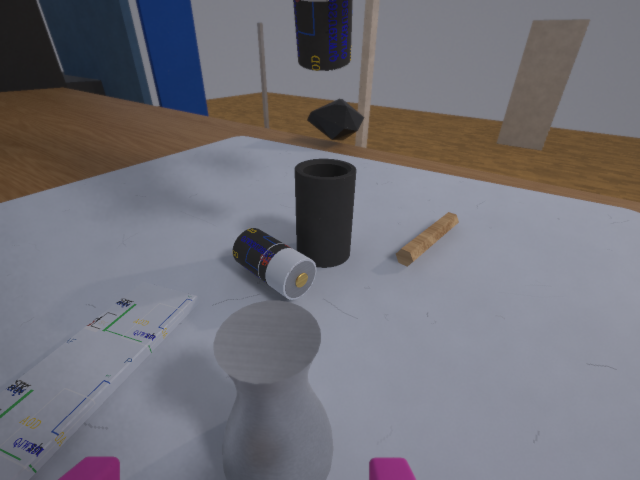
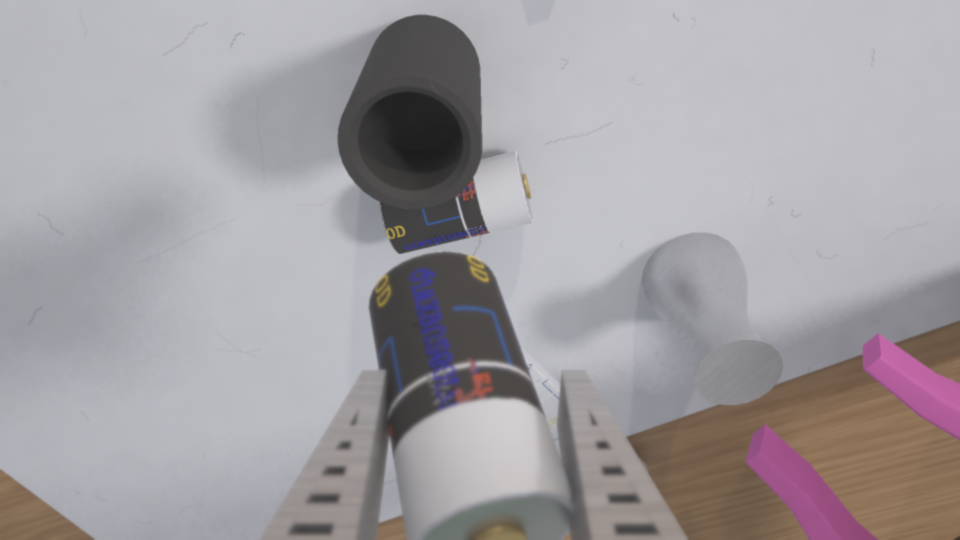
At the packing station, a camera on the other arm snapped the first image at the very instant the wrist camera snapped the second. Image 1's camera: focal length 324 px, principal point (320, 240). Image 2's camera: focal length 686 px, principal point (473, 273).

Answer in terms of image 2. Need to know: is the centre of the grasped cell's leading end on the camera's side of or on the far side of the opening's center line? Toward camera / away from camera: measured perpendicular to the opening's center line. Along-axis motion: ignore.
far side
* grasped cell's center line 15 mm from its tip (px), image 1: (323, 25)
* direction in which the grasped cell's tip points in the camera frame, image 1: [0.04, 0.66, 0.75]
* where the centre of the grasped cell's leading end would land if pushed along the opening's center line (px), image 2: (444, 172)
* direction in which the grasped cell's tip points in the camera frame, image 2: [-0.22, -0.69, 0.69]
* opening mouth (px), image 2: (410, 146)
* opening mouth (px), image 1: (325, 167)
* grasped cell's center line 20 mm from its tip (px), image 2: (454, 378)
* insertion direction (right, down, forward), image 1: [-0.02, 0.85, 0.52]
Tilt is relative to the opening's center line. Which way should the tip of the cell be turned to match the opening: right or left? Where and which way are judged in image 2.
Right
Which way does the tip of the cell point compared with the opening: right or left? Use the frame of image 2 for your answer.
Left
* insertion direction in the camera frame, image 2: [0.00, -0.55, 0.83]
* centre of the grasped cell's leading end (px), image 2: (433, 298)
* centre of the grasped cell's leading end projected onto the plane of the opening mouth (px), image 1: (322, 174)
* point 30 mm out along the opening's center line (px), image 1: (326, 116)
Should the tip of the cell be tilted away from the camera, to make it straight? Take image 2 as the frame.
Yes
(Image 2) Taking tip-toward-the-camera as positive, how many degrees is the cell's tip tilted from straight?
9.1 degrees
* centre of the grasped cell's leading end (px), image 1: (324, 61)
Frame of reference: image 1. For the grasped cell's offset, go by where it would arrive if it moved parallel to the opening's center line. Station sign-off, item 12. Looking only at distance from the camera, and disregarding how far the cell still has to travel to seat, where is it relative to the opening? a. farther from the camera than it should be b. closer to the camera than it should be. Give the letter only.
b
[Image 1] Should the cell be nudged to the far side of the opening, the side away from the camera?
Yes
